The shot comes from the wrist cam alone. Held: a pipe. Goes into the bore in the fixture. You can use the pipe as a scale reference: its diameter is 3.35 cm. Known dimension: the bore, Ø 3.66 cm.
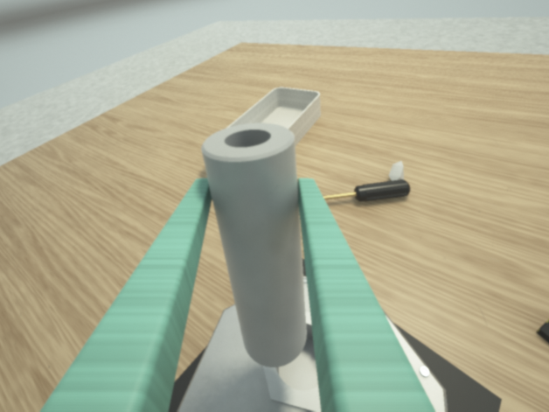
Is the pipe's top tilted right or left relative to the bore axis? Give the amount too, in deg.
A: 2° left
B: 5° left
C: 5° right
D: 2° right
C
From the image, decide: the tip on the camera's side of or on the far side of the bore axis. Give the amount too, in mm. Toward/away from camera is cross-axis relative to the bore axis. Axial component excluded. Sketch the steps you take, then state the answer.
Tip at (274, 331), bore at (301, 353)
Gap along the axis ≈ 50.8 mm
Pushed straight in, it lands at (285, 364)
Its miss has a component of 4.3 px towards the camera
Scale that way ≈ 1.89 px/mm
Offset = 4.3 / 1.89 = 2.3 mm
Final answer: Camera's side, 2.3 mm
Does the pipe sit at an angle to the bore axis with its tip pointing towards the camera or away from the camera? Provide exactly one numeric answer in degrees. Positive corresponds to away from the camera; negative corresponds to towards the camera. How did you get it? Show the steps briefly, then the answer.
Tip at (274, 331)
50 mm back along its center line: (264, 260)
If it were straight, that would be at (258, 282)
The difference has a component of 20.3 px away from the camera
At about 2.15 px/mm, that's 20.3 / 2.15 = 9.4 mm
Its top leans asin(9.4 / 50) = 11° that way, so its tip points towards the camera
Final answer: -11
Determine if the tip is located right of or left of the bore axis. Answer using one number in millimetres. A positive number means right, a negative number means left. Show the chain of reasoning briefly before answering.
Tip at (274, 331), bore at (301, 353)
Gap along the axis ≈ 50.8 mm
Pushed straight in, it lands at (285, 364)
Its miss has a component of 18.7 px left
Scale that way ≈ 1.58 px/mm
Offset = 18.7 / 1.58 = 11.8 mm
Final answer: -11.8
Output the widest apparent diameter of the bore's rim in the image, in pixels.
68 px
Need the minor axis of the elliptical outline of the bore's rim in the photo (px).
57 px
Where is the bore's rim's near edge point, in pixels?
(311, 389)
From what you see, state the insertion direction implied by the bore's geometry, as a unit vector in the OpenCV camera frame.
[0.14, 0.80, 0.59]
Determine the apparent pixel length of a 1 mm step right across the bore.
1.6
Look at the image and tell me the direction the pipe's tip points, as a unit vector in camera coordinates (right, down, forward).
[0.10, 0.91, 0.41]
